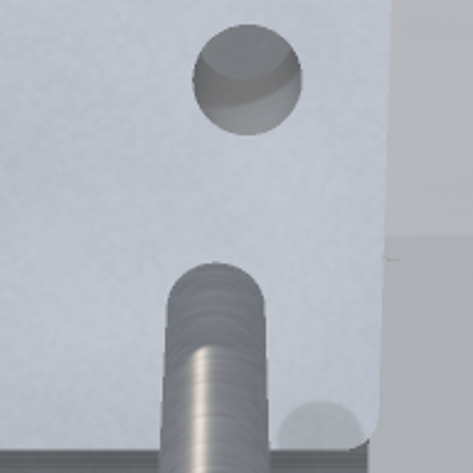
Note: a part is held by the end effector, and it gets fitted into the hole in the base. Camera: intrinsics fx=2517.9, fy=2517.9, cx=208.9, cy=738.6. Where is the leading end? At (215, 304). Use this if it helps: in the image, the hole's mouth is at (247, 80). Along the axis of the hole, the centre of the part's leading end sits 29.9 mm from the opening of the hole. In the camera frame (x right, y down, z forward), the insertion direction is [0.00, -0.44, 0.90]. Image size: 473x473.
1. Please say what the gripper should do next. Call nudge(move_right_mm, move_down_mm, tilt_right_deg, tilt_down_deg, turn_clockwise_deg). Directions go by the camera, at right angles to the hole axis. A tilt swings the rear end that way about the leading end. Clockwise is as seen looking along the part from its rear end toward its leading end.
nudge(2.6, -9.5, 0, -7, 0)
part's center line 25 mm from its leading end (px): (214, 470)
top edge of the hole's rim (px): (247, 24)
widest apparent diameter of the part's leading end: 78 px
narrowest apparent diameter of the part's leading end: 72 px
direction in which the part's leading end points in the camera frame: [0.01, -0.56, 0.83]
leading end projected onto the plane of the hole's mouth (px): (215, 198)
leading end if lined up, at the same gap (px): (253, 170)
